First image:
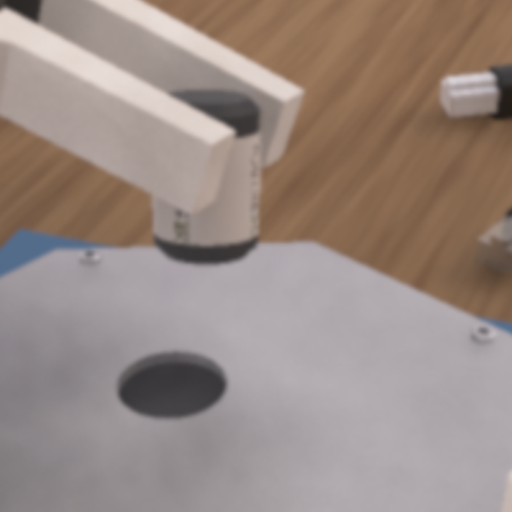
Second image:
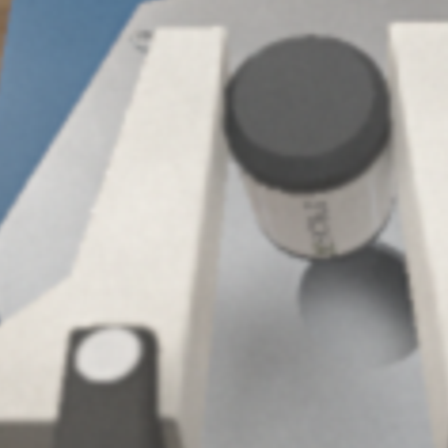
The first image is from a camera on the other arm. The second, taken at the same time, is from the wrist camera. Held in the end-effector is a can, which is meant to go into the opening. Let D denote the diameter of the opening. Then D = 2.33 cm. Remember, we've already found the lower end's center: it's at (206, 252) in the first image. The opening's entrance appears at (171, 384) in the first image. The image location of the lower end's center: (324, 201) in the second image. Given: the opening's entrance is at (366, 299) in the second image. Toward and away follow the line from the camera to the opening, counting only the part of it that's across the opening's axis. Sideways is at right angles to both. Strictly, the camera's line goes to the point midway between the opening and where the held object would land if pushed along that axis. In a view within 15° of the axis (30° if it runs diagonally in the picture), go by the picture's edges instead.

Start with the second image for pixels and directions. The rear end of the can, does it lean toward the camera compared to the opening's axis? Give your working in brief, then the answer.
Lower end at (324, 201)
20 mm back along its center line: (310, 132)
If it were straight, that would be at (350, 121)
The difference has a component of 21.4 px toward the camera
At about 6.39 px/mm, that's 21.4 / 6.39 = 3.3 mm
Its rear end leans asin(3.3 / 20) = 9° that way, so its lower end points away from the camera
Answer: yes
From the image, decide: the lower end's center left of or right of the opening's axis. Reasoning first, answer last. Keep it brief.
Lower end at (324, 201), opening at (366, 299)
Gap along the axis ≈ 25.4 mm
Pushed straight in, it lands at (301, 276)
Its miss has a component of 69.2 px left
Scale that way ≈ 5.92 px/mm
Offset = 69.2 / 5.92 = 11.7 mm
Answer: left
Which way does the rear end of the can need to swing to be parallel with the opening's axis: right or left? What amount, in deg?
right, 12 degrees
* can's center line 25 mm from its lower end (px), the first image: (205, 118)
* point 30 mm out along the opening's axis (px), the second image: (408, 212)
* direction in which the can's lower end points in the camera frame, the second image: [0.10, 0.53, 0.84]
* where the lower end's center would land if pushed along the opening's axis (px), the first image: (212, 359)
